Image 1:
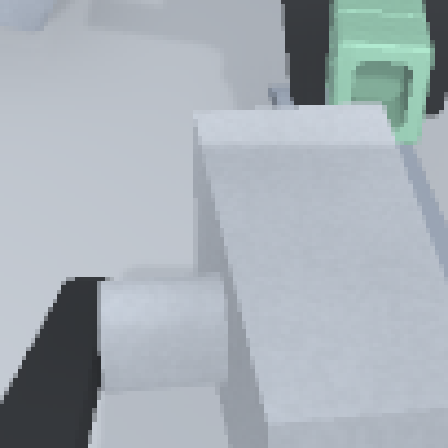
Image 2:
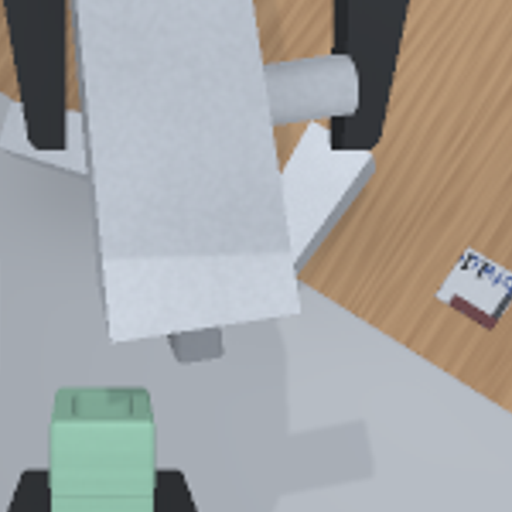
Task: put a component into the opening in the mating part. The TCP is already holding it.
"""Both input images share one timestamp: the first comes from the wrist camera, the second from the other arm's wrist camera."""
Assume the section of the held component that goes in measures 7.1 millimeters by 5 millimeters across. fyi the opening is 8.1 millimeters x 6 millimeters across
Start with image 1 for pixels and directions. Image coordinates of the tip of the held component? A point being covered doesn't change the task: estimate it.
(278, 168)
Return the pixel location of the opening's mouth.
(380, 96)
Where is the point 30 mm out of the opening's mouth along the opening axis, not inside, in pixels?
(406, 297)
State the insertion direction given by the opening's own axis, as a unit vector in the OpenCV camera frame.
[0.01, -0.45, 0.89]
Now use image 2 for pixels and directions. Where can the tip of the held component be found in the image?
(195, 349)
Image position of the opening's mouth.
(102, 403)
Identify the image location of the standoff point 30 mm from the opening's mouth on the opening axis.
(102, 93)
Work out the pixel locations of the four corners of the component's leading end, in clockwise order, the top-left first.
(167, 341), (212, 334), (225, 357), (177, 365)
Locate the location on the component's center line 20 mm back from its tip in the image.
(172, 163)
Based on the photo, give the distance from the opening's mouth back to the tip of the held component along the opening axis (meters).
0.004
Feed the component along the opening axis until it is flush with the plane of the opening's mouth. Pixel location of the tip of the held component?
(195, 383)
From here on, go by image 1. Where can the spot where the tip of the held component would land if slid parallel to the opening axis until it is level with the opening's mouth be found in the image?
(279, 148)
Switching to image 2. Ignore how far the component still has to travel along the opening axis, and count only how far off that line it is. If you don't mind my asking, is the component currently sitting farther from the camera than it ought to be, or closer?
farther
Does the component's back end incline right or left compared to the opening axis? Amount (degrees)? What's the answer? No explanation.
8° left
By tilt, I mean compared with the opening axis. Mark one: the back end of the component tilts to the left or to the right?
left
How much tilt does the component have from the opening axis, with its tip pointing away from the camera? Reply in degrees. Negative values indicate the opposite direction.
+8
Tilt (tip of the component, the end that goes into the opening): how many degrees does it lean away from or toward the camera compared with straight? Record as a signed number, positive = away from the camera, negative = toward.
8°
